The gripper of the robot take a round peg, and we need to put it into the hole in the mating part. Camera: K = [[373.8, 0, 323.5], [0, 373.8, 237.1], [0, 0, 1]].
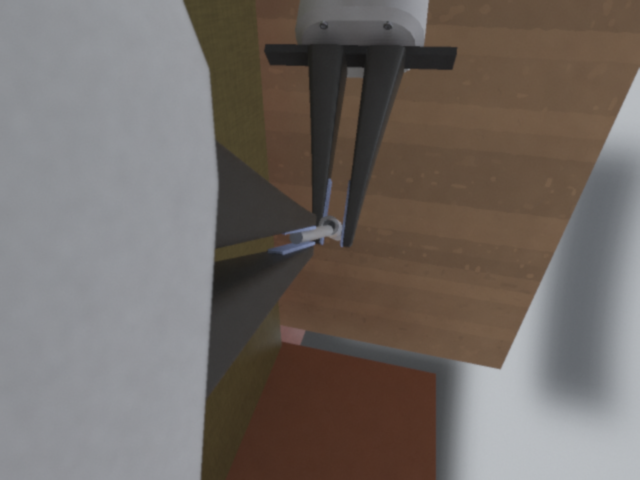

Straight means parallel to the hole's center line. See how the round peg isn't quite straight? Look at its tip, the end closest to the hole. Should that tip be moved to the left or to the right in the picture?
Left

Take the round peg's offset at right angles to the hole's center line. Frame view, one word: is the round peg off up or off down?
down

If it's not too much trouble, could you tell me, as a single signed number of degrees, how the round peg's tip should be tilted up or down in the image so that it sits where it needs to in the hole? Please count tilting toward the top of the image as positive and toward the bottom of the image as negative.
-8°
